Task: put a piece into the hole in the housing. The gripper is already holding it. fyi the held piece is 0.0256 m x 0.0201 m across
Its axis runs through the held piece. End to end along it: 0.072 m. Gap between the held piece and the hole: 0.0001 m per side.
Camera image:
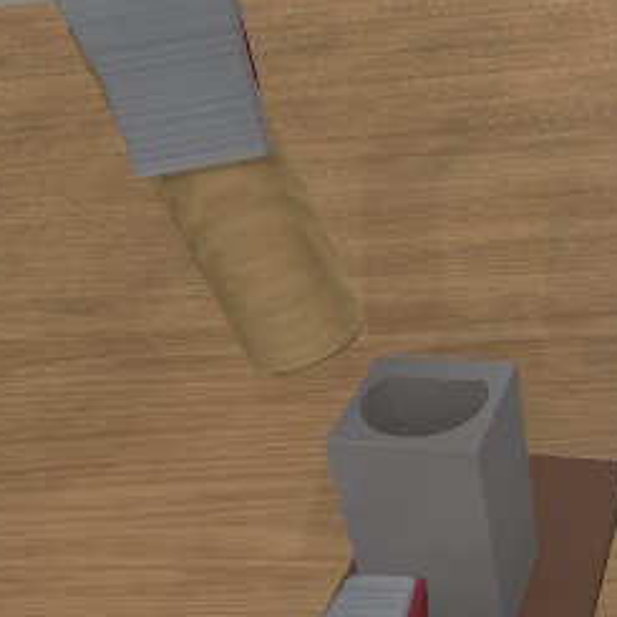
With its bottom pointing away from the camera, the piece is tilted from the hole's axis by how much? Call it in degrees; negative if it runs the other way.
-7
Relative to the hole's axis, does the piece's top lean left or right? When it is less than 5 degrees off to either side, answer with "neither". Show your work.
Bottom at (311, 343)
30 mm back along its center line: (245, 213)
If it were straight, that would be at (277, 210)
The difference has a component of 33.4 px left
At about 5.26 px/mm, that's 33.4 / 5.26 = 6.3 mm
Its top leans asin(6.3 / 30) = 12° that way, so its bottom points right
Final answer: Left
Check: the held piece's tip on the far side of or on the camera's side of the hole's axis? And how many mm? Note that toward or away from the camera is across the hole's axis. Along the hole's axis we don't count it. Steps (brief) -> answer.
Bottom at (311, 343), hole at (423, 398)
Gap along the axis ≈ 6.3 mm
Pushed straight in, it lands at (317, 369)
Its miss has a component of 50.9 px away from the camera
Scale that way ≈ 2.55 px/mm
Offset = 50.9 / 2.55 = 20.0 mm
Final answer: 20.0 mm to the far side
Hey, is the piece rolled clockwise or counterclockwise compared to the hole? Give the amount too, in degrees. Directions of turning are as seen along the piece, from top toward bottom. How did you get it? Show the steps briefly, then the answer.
Across its bottom, its midline runs from (260, 365) to (362, 322)
Matched to the hole, that would run from (266, 352) to (358, 334)
So it's rolled about 28° counterclockwise
Final answer: 28 degrees counterclockwise
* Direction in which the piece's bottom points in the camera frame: [0.33, 0.80, 0.51]
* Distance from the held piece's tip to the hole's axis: 28.2 mm
